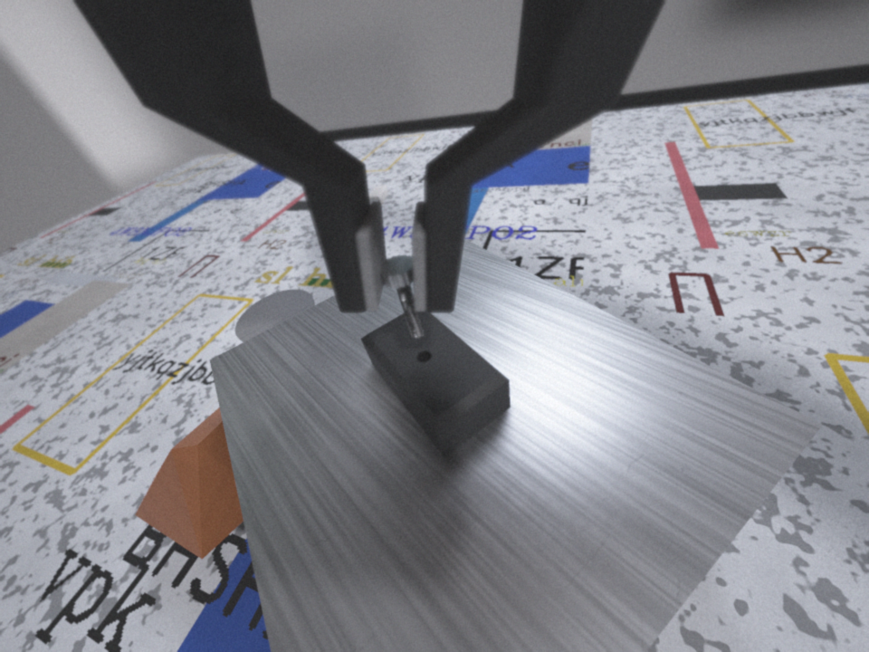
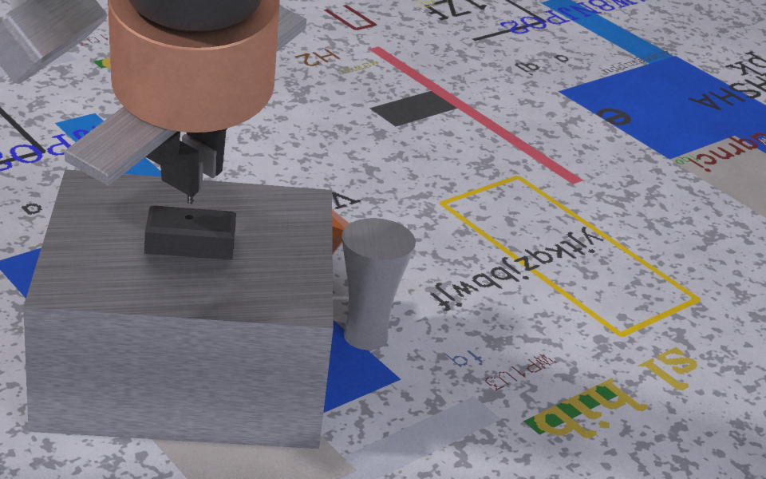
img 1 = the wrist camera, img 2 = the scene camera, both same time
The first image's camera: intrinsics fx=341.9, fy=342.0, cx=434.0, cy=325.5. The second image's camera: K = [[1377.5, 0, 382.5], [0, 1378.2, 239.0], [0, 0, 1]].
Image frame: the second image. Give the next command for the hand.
It's lined up and straight, so slide it straight in.
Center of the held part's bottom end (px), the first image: (417, 334)
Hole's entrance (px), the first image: (424, 356)
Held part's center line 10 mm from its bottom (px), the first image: (407, 299)
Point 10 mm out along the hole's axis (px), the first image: (415, 326)
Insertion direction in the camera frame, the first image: [0.18, 0.72, 0.67]
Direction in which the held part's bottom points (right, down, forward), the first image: [0.18, 0.72, 0.67]
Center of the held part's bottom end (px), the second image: (190, 202)
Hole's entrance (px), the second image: (189, 217)
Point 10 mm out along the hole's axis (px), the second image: (190, 197)
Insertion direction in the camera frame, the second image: [-0.11, 0.83, 0.55]
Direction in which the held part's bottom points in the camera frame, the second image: [-0.12, 0.83, 0.55]
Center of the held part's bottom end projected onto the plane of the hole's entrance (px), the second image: (189, 217)
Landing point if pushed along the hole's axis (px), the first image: (424, 355)
